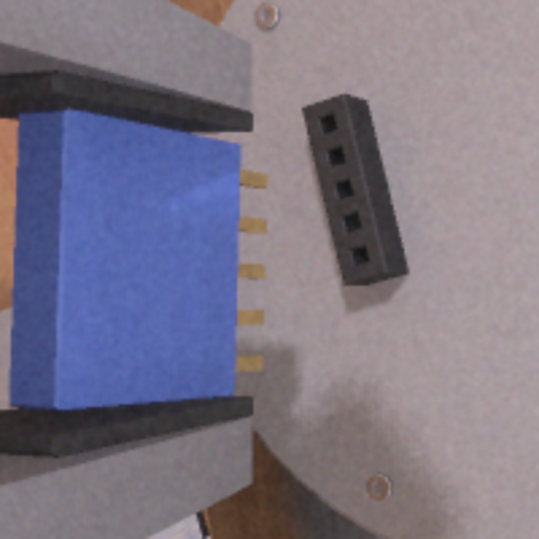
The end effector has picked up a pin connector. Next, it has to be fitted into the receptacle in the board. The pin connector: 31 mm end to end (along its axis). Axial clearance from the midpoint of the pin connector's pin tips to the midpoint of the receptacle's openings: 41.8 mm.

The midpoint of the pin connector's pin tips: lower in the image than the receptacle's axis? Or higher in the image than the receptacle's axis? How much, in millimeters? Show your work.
Leading end at (259, 271), receptacle at (343, 189)
Gap along the axis ≈ 41.8 mm
Pushed straight in, it lands at (408, 271)
Its miss has a component of 77.0 px down in the image
Scale that way ≈ 6.81 px/mm
Offset = 77.0 / 6.81 = 11.3 mm
Answer: Lower, 11.3 mm

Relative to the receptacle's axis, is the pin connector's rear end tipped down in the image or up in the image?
Up

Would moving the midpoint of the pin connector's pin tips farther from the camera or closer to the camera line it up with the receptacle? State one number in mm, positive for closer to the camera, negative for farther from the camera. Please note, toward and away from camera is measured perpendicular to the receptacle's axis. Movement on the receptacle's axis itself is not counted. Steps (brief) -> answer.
Leading end at (259, 271), receptacle at (343, 189)
Gap along the axis ≈ 41.8 mm
Pushed straight in, it lands at (408, 271)
Its miss has a component of 71.4 px closer to the camera
Scale that way ≈ 6.24 px/mm
Offset = 71.4 / 6.24 = 11.4 mm
Answer: -11.4

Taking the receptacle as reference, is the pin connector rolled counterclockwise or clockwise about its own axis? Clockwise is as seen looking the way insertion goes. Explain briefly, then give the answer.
Across its leading end, its midline runs from (257, 369) to (262, 174)
Matched to the receptacle, that would run from (277, 367) to (242, 178)
So it's rolled about 15° clockwise
Answer: Clockwise

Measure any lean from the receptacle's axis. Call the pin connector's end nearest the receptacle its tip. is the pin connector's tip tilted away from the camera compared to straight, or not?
no

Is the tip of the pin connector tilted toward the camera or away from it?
toward

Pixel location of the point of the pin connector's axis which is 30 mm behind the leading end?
(46, 259)

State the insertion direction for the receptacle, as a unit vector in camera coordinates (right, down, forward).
[0.29, 0.01, 0.96]

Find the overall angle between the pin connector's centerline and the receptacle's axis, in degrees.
8°
